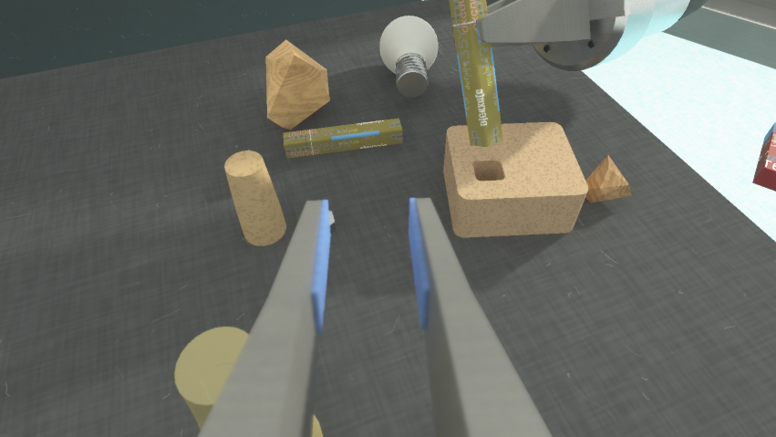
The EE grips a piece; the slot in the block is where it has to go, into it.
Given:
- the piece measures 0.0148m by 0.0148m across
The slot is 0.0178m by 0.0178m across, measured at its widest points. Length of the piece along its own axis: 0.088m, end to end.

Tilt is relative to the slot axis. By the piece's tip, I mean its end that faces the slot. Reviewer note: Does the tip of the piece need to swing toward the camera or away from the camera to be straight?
The tip needs to swing 25° away from the camera.
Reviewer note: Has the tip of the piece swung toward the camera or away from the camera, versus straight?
The tip has swung 25° toward the camera.
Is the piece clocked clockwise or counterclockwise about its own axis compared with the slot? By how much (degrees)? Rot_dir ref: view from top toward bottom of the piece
counterclockwise, 36 degrees
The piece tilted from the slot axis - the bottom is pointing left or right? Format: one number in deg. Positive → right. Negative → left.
+17
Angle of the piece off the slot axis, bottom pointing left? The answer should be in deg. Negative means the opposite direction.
-17
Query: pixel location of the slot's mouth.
[488, 169]
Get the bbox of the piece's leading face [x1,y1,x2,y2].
[468, 138, 504, 147]
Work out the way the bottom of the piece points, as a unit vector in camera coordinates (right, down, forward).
[0.19, 0.93, 0.32]
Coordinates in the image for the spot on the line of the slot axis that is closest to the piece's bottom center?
[493, 142]
